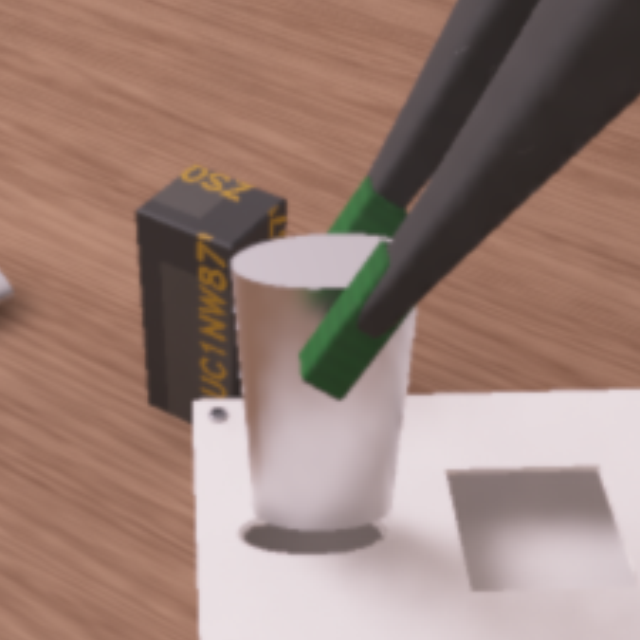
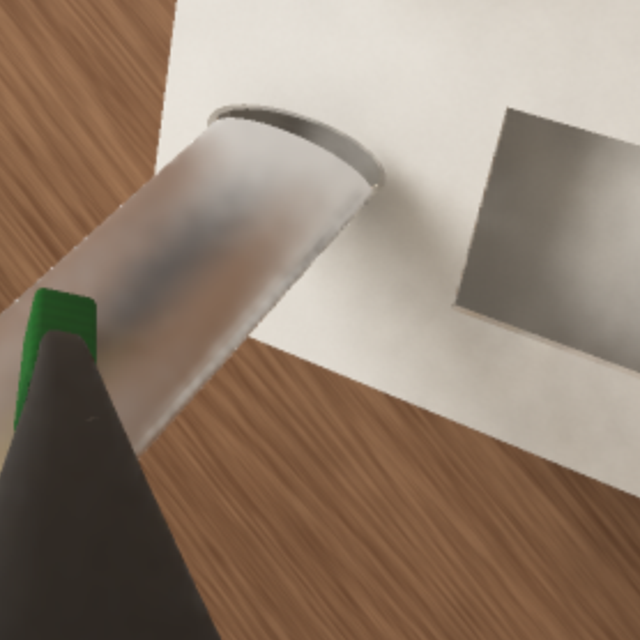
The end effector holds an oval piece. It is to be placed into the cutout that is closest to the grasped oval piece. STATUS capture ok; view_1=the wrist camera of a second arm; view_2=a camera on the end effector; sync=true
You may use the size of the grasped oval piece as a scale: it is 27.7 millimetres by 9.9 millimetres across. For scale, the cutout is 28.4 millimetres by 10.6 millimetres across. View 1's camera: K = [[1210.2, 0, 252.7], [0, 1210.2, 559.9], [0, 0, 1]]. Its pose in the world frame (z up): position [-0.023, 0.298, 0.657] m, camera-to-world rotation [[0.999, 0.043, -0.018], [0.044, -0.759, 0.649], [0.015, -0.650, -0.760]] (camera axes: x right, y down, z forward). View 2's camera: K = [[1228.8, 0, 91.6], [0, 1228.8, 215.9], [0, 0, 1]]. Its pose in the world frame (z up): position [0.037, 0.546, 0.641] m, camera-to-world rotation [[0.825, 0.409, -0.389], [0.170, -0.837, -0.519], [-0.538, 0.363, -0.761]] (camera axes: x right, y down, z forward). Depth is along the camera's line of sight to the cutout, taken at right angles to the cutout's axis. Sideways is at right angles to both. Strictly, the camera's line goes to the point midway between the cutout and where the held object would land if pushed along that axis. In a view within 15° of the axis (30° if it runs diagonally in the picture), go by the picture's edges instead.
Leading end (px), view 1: (322, 508)
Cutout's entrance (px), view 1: (312, 532)
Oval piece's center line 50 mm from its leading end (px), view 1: (325, 357)
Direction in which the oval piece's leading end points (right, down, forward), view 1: [0.04, 0.45, 0.89]
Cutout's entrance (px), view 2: (292, 151)
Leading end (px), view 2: (289, 159)
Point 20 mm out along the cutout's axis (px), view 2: (234, 196)
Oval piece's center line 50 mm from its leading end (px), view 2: (89, 360)
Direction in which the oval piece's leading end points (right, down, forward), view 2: [0.60, -0.53, 0.59]
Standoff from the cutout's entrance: 5.7 mm
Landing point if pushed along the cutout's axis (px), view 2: (304, 147)
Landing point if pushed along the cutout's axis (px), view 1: (320, 527)
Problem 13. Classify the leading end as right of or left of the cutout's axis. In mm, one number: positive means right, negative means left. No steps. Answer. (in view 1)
+1.6
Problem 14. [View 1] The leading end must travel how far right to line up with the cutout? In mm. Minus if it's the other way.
-1.6
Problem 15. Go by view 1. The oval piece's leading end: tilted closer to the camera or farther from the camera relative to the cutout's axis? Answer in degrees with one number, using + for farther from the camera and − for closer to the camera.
+14
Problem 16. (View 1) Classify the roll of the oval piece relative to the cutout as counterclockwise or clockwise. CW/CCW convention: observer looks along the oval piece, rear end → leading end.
Clockwise
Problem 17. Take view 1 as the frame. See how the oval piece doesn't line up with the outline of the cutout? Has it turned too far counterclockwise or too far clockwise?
clockwise
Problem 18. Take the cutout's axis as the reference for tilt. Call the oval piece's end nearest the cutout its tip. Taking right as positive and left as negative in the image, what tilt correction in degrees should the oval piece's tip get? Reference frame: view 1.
-2°
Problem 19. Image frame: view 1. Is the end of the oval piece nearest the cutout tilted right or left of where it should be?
right
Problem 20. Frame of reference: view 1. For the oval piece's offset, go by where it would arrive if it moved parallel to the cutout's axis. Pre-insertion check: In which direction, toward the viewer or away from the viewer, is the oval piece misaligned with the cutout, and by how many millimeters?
Away from the viewer, 1.4 mm
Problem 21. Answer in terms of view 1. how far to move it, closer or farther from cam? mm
closer, 1.4 mm
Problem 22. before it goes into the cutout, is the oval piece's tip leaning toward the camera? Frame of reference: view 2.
yes
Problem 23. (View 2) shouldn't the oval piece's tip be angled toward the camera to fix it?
no
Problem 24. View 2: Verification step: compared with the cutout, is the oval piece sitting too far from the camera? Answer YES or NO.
NO
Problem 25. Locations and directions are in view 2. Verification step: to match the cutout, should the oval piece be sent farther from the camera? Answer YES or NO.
YES
